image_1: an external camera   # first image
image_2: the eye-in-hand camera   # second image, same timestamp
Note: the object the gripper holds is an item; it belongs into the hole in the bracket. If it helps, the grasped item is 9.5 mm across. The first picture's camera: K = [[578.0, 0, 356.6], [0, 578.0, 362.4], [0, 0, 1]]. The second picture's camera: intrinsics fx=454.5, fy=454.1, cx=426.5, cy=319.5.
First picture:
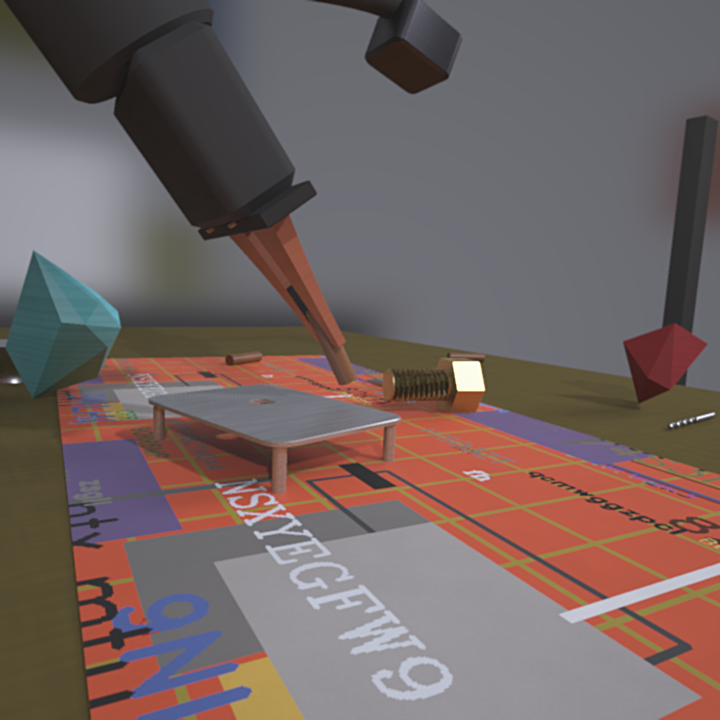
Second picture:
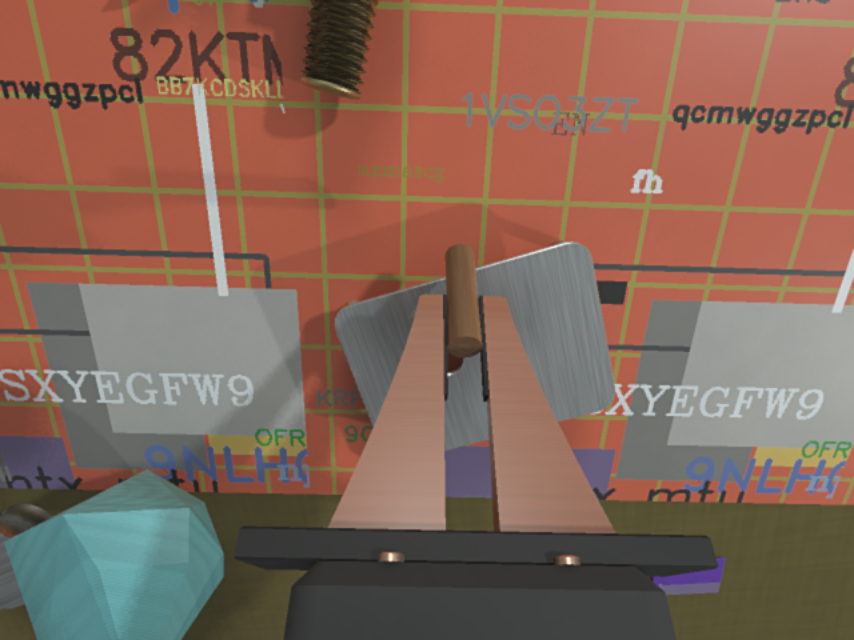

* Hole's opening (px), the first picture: (262,401)
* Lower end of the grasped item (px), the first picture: (347,380)
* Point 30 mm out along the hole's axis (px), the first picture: (264,335)
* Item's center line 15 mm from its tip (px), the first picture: (335,353)
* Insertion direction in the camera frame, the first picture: [-0.05, 0.99, 0.13]
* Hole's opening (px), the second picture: (449,360)
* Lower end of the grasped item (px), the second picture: (459,255)
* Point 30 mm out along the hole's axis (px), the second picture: (454,400)
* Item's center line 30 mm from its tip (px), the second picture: (463,323)
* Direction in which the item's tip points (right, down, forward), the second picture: [0.01, -0.75, 0.66]
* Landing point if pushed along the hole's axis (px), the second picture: (457,250)
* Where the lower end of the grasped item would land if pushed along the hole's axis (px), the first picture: (346,397)
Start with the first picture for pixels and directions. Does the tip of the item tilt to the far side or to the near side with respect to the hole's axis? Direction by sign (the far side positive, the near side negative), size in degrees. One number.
12.4
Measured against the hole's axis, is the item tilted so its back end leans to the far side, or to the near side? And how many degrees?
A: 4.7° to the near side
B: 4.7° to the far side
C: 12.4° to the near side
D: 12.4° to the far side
C
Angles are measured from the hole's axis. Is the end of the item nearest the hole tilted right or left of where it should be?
right
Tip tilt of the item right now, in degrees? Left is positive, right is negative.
-26.4°
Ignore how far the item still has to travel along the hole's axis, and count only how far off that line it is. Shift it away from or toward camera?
Toward
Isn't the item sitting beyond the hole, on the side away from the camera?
Yes
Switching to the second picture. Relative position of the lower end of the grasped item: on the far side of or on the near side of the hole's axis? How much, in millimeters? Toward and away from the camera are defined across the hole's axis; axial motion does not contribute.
Near side, 40.9 mm
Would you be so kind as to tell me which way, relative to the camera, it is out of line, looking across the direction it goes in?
Toward the camera
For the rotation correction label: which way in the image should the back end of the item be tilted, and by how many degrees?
Right, 6.7°
